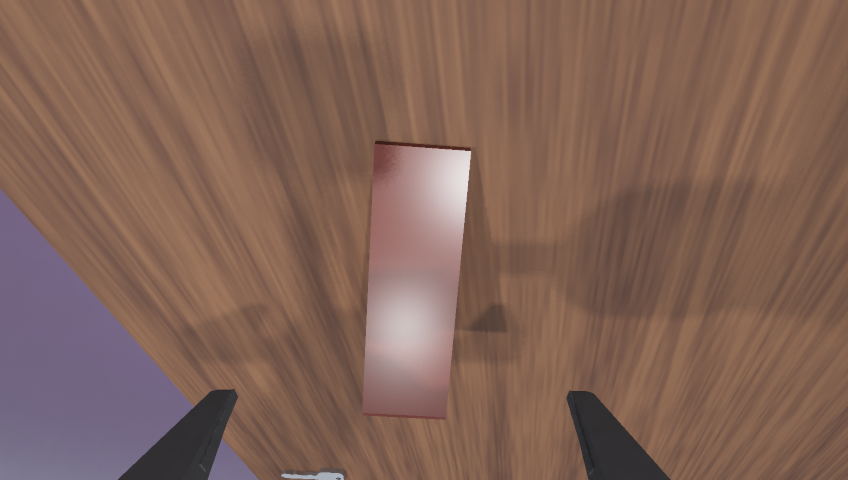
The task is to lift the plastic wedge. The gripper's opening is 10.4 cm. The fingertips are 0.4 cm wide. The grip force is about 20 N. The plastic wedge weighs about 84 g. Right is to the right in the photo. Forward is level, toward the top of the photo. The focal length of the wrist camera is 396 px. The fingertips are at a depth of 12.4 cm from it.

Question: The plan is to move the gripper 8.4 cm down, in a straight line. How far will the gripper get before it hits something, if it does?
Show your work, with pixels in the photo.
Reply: Path of the gripper's tip: (400, 393) to (411, 235)
Height above the table: 6.7 cm to -1.7 cm
After 6.7 cm, a finger hits the table at (525, 260).
Answer: About 6.7 cm

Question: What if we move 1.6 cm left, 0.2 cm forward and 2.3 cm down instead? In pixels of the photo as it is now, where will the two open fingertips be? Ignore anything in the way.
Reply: (216, 330) and (506, 330)

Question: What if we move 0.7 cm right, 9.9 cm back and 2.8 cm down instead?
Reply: (324, 451) and (524, 452)

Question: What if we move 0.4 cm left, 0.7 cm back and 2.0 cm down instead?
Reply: (252, 354) and (537, 354)

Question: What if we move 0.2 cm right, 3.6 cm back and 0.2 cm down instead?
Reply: (271, 442) and (550, 444)
